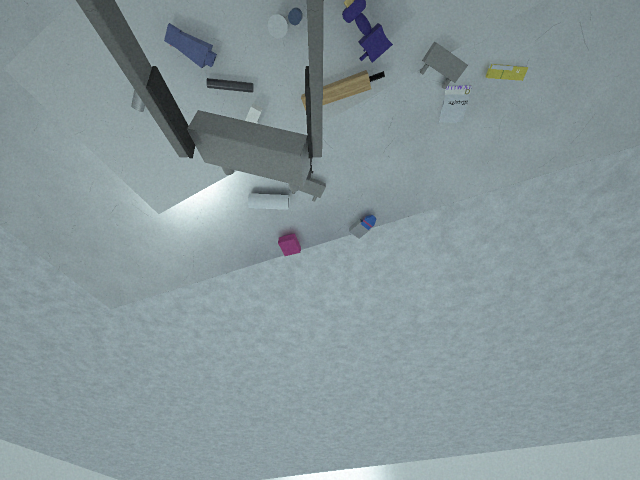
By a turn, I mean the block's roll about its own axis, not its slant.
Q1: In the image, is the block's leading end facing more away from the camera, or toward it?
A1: Away
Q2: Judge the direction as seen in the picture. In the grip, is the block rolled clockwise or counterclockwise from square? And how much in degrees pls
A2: 16 deg clockwise
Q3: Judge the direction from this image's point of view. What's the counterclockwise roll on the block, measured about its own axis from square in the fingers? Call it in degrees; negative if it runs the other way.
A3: -16
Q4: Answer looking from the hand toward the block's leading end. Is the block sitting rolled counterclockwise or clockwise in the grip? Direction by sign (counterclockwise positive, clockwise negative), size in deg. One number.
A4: -16
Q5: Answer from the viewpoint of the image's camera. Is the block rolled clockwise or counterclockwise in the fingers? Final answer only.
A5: Clockwise
